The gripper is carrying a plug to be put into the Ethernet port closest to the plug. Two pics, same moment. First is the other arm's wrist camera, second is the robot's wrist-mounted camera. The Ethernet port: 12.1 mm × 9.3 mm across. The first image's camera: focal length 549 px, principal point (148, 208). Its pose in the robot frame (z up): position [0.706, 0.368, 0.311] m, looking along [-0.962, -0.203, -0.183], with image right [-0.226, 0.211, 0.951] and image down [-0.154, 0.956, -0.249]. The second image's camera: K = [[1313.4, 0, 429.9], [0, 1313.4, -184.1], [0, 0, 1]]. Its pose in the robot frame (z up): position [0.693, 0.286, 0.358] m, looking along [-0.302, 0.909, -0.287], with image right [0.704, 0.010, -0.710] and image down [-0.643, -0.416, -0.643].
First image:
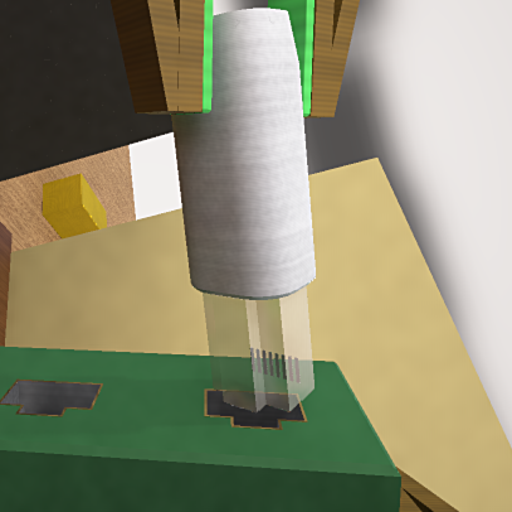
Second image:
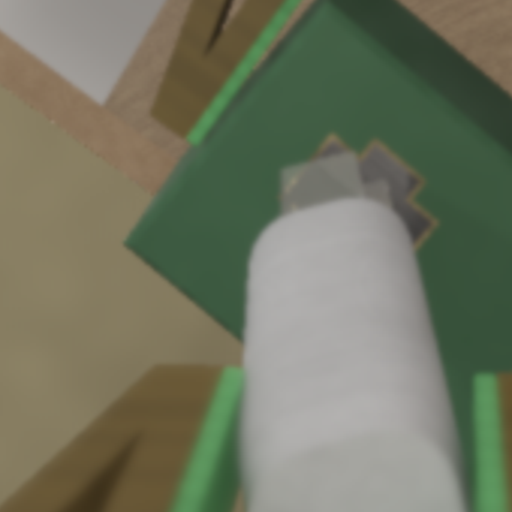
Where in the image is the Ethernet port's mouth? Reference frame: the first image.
(253, 404)
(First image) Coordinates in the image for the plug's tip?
(263, 390)
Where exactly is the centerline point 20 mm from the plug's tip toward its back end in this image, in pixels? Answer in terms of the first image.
(248, 244)
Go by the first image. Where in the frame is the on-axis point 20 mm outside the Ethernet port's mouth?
(257, 254)
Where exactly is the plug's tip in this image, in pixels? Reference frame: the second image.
(332, 219)
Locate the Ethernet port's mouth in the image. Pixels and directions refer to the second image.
(358, 209)
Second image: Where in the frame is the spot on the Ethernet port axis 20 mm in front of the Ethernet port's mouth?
(340, 298)
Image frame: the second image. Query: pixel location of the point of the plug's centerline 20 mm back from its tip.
(342, 320)
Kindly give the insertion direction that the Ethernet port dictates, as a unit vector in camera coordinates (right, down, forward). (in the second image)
[0.01, -0.04, 1.00]
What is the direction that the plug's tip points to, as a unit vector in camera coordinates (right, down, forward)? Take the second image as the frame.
[-0.11, -0.08, 0.99]
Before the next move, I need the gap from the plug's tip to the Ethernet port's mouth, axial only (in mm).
1 mm
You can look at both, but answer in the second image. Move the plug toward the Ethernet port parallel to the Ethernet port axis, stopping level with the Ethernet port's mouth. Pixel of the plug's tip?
(333, 214)
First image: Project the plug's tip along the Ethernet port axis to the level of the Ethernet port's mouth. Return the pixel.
(262, 399)
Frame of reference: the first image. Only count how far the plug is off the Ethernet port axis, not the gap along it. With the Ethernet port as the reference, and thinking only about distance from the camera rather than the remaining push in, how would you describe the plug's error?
Further from the camera than the target
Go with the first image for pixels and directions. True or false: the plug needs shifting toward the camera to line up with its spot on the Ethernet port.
True
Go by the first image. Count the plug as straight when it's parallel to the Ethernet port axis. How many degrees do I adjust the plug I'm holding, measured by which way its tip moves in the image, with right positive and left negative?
-6.7°
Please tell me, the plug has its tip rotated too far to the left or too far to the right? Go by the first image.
Too far to the right.
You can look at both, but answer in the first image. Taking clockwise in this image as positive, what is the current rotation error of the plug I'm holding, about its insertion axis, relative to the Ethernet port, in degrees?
+36.9°
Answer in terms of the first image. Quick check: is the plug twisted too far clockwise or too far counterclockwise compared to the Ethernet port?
clockwise
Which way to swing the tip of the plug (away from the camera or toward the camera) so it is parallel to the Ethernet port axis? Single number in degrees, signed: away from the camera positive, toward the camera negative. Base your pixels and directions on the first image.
-3.3
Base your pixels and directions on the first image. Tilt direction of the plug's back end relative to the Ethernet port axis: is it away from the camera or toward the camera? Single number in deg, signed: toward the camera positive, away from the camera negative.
3.3
